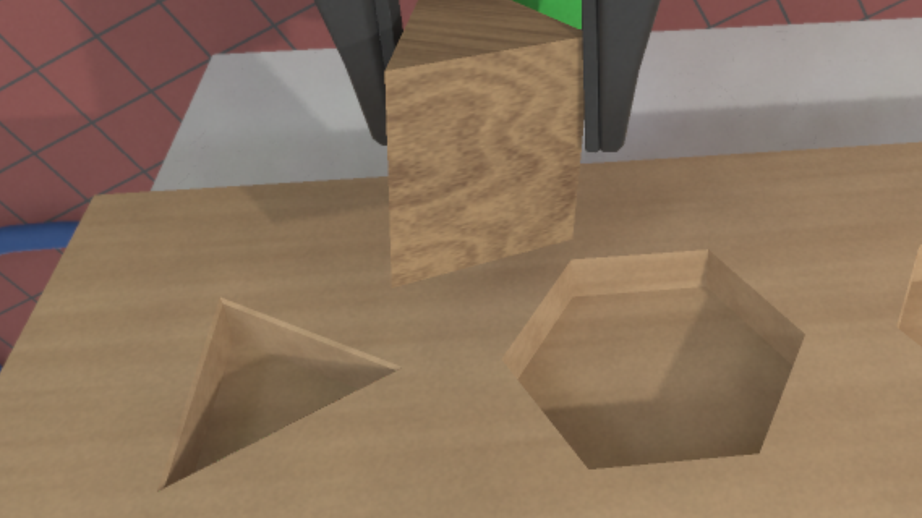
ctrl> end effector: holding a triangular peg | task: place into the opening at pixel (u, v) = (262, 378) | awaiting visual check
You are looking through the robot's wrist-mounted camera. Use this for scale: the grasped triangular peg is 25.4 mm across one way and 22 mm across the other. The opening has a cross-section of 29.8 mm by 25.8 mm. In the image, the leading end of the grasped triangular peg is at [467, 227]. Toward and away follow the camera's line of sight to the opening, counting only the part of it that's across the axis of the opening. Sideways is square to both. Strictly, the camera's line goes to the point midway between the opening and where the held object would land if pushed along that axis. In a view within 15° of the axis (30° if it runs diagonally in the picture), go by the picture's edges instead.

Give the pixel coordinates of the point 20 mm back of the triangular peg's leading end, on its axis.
[469, 110]
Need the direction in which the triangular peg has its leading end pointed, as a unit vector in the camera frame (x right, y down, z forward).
[-0.11, 0.84, 0.54]
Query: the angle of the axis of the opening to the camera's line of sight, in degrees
44°
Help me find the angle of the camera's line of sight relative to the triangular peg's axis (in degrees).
48°
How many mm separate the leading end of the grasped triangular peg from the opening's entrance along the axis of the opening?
12.4 mm
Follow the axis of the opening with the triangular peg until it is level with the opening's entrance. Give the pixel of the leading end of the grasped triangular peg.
[474, 292]
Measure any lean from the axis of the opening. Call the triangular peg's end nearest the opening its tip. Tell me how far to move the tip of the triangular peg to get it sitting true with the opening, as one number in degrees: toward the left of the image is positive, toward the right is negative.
-6°
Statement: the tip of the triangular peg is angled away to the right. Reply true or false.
false
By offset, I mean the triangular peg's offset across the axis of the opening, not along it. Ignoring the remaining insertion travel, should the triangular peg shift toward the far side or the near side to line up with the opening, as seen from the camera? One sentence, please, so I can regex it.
It should shift toward the near side.
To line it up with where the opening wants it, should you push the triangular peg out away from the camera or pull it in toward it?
Pull in
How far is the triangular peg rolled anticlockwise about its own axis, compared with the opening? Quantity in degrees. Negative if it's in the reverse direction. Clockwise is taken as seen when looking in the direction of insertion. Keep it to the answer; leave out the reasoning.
-9
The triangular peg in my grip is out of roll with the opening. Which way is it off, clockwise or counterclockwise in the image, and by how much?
Clockwise, by 9°.
